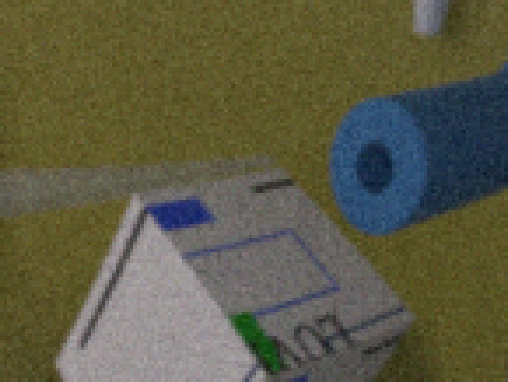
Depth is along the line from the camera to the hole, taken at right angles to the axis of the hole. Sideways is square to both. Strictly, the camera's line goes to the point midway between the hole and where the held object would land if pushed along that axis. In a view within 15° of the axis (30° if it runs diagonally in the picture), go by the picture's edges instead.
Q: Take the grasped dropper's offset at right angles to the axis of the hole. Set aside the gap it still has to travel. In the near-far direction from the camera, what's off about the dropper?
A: It's too far from the camera.

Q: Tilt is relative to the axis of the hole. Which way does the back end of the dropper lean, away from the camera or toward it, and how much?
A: Away from the camera, 2 degrees.

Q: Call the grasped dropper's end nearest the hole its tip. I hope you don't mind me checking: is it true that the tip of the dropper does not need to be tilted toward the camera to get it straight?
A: Yes

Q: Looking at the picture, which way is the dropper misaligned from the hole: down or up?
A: Up
